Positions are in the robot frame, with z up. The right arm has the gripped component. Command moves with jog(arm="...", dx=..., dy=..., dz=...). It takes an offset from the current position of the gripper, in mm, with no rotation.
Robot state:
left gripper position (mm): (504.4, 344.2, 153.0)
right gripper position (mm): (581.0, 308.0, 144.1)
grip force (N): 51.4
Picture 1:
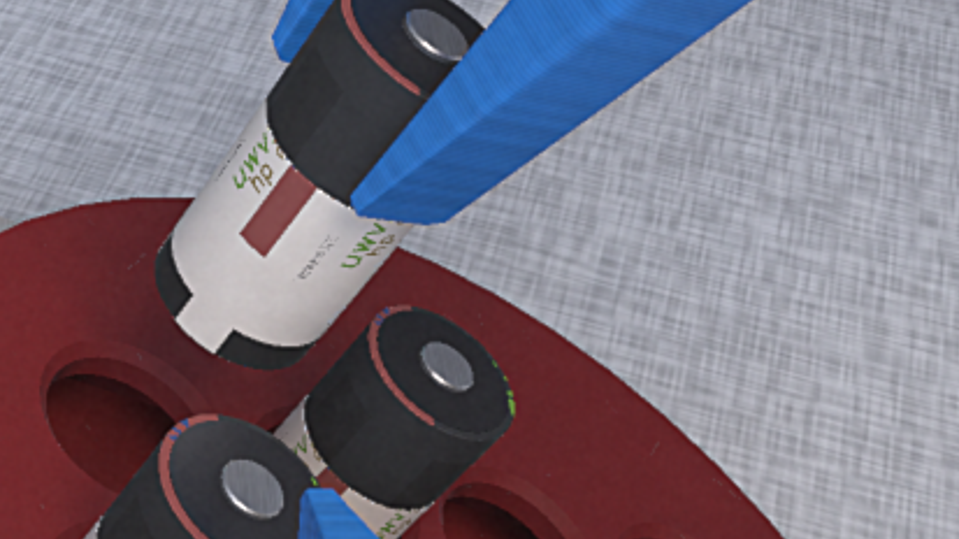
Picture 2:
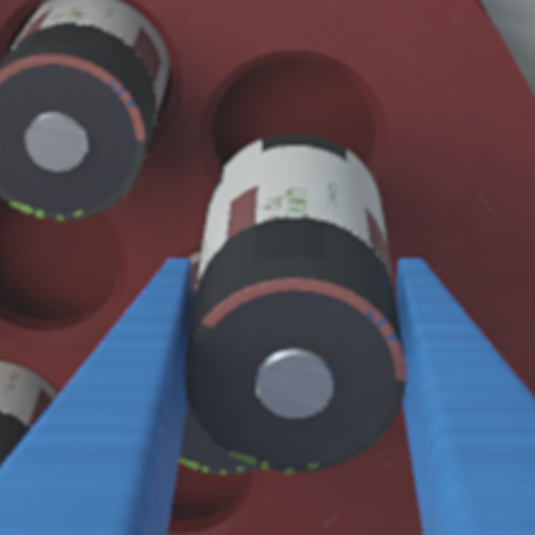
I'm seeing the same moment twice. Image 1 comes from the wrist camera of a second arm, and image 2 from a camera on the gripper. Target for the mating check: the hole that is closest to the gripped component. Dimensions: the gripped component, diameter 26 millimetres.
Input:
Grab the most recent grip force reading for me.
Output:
51.4 N
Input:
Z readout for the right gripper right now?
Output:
144.1
